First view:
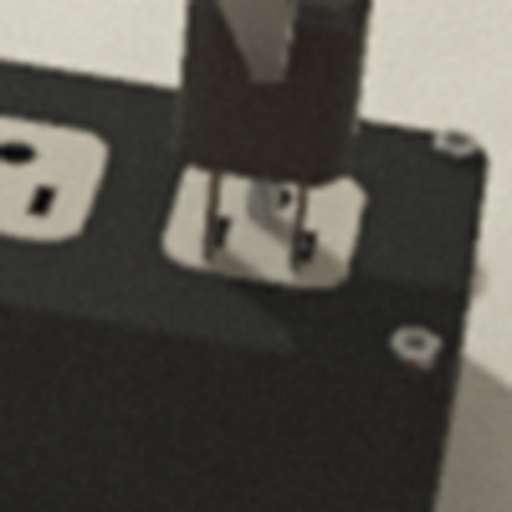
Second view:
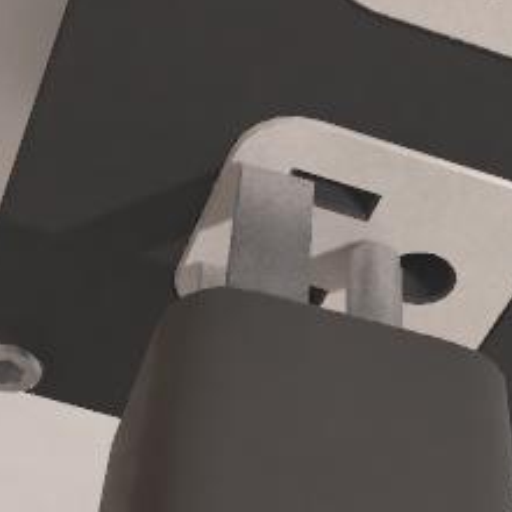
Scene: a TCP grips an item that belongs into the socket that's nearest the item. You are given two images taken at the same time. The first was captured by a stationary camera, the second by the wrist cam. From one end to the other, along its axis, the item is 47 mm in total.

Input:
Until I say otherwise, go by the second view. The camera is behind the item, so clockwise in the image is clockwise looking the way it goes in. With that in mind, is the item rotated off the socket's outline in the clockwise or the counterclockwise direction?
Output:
It's rotated off in the counterclockwise direction.
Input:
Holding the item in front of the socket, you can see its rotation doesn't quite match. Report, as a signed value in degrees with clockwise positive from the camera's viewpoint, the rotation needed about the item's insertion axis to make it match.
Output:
+3 degrees
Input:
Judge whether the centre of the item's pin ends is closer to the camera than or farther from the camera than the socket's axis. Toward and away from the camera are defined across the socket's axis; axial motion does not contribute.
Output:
Closer
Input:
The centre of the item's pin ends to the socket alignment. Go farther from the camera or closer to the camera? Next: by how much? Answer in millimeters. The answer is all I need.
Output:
2.3 mm farther
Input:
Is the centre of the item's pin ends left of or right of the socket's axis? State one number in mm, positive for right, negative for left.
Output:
-4.3
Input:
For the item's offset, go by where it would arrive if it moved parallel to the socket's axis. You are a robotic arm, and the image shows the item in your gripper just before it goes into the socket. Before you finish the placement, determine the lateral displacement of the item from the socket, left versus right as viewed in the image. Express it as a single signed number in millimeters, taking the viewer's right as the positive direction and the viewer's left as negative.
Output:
-4.3 mm
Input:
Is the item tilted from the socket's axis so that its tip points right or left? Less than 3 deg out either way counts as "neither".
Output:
neither
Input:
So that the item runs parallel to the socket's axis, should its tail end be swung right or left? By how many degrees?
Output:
0 deg
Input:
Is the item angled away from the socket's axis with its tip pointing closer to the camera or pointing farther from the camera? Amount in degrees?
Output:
0 deg
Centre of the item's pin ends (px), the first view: (256, 235)
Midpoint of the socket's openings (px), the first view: (266, 218)
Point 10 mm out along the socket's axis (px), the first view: (272, 162)
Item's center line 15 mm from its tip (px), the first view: (265, 150)
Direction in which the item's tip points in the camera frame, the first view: [-0.05, 0.87, 0.49]
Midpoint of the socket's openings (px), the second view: (358, 260)
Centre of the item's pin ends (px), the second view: (310, 241)
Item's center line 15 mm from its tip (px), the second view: (303, 380)
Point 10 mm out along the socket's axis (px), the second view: (358, 350)
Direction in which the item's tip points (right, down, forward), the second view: [0.05, -0.53, 0.84]
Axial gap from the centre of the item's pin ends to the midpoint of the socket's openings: 0.2 mm
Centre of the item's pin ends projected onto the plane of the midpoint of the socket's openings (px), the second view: (310, 239)
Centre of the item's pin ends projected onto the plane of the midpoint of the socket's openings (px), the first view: (256, 236)
